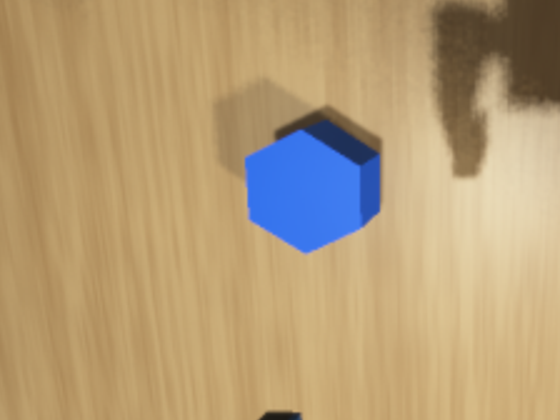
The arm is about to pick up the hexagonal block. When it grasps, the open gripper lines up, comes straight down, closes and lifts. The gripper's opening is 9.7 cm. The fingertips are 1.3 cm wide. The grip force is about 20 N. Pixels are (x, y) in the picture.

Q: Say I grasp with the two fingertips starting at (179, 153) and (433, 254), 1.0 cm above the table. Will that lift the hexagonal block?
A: Yes
